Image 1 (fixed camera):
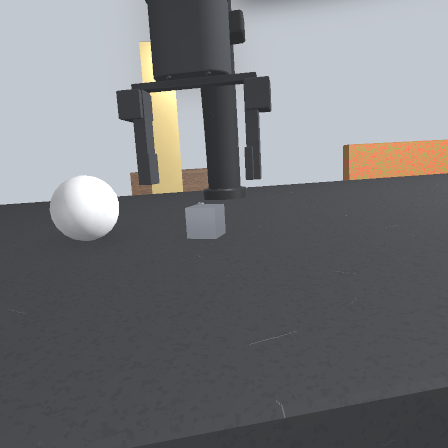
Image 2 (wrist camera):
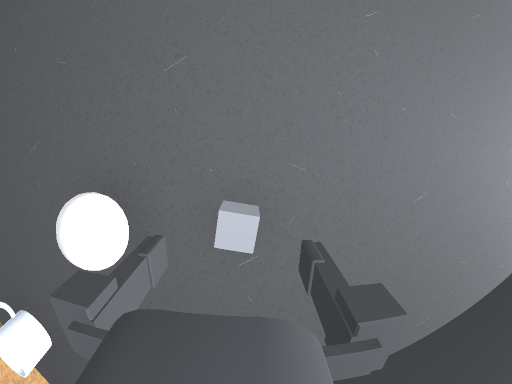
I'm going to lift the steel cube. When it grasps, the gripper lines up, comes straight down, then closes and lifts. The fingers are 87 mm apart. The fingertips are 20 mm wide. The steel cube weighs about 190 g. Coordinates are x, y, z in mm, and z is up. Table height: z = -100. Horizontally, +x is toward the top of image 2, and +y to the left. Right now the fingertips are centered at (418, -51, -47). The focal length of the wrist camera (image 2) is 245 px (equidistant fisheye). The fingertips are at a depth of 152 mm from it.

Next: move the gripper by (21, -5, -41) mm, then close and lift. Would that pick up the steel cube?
Yes.

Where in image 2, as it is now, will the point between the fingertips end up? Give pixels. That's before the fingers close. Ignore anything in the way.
(241, 206)

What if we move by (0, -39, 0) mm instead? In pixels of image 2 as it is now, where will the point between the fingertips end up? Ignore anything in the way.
(293, 254)

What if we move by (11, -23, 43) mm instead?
(275, 275)

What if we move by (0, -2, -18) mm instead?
(236, 243)

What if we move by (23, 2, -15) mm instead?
(229, 213)
